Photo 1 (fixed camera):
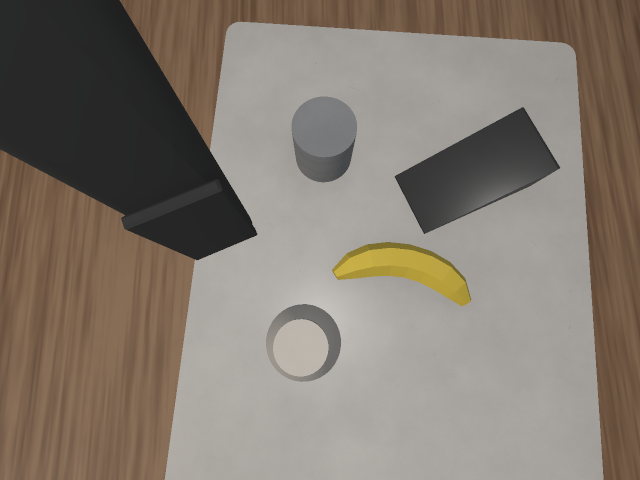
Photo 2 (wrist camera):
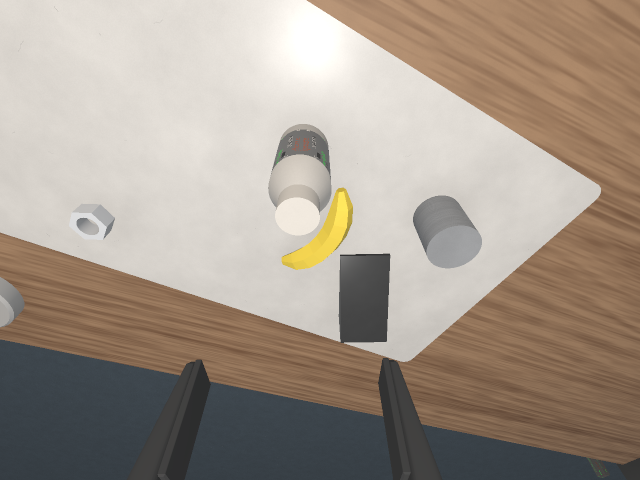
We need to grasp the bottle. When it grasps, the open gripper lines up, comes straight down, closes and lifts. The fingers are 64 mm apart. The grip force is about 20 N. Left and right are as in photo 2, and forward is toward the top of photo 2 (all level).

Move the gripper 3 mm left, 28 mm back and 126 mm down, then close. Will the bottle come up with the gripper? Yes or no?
No

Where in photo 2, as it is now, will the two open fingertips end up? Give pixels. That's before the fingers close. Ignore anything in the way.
[257, 235] and [345, 234]

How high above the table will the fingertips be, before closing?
93 mm

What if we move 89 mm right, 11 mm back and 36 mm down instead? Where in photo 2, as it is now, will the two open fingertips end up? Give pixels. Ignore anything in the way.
[418, 313] and [552, 312]

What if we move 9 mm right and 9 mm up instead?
[226, 394] and [410, 392]

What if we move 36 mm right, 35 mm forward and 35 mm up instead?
[295, 427] and [584, 425]
